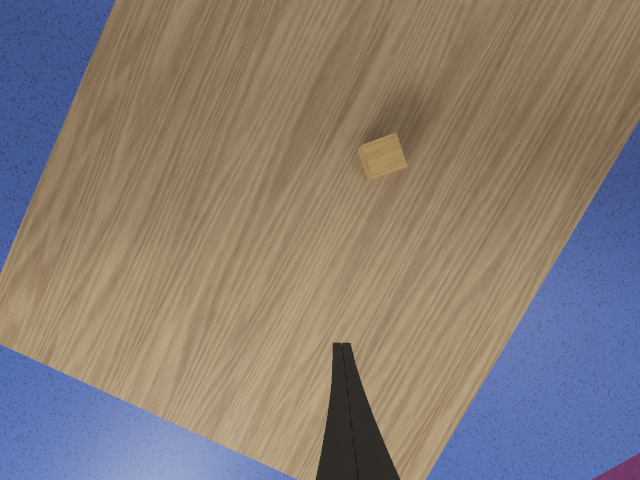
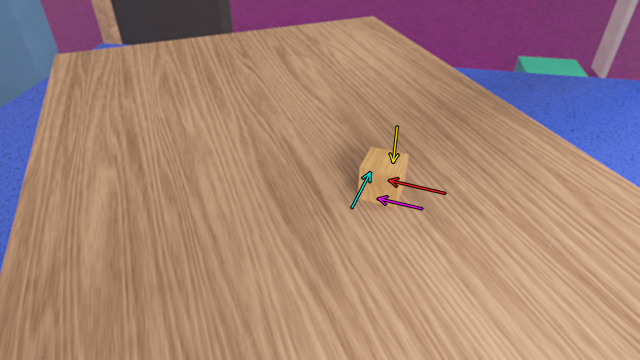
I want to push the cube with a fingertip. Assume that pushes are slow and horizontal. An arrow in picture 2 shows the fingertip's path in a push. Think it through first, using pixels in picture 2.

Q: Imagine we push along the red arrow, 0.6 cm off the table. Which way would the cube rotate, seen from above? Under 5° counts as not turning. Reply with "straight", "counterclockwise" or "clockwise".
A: Center of mass: (383, 176)
Path: (444, 193) to (389, 180)
Looking along the push, its line passes 0.8 cm right of the center of mass.
Pushing on the right turns it counterclockwise.
Answer: counterclockwise
